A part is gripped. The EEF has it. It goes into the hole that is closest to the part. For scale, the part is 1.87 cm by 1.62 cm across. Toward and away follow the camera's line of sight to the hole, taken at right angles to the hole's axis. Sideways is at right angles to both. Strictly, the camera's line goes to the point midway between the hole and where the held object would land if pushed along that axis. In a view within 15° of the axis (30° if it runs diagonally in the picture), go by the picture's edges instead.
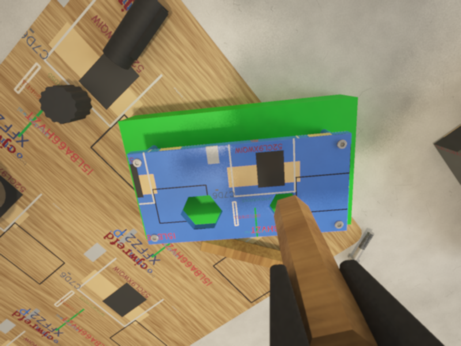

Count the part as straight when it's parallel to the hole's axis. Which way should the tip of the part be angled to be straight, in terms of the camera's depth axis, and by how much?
Toward the camera, 2°

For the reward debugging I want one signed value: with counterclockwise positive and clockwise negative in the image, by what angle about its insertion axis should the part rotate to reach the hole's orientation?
-15°

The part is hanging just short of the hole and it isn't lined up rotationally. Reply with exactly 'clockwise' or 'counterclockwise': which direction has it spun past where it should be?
counterclockwise

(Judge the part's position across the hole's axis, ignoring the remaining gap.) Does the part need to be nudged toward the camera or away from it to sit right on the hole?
Away from it
